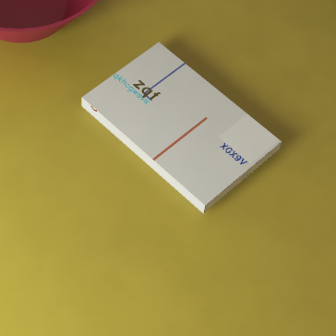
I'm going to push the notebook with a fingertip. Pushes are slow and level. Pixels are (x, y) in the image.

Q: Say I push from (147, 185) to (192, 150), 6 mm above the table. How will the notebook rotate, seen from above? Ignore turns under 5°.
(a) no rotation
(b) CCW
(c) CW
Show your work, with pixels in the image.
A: In the image, it goes mostly right.
The center of mass is at (179, 123).
The push's line passes below the center of mass.
Pushing right, below the center of mass, turns it counterclockwise.
Answer: b
